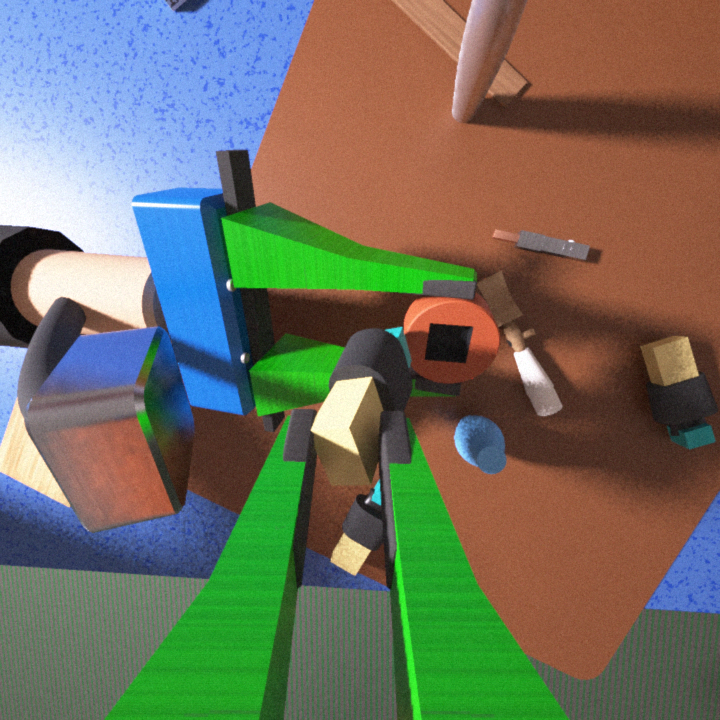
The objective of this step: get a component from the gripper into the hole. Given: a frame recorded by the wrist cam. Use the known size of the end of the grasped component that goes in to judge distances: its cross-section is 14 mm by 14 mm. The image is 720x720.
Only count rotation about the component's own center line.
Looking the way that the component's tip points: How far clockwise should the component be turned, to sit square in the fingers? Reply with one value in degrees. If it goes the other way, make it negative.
19.9
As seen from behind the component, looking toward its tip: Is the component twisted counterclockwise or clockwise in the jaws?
counterclockwise
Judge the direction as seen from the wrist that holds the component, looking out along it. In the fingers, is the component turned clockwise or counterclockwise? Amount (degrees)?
19.9° counterclockwise
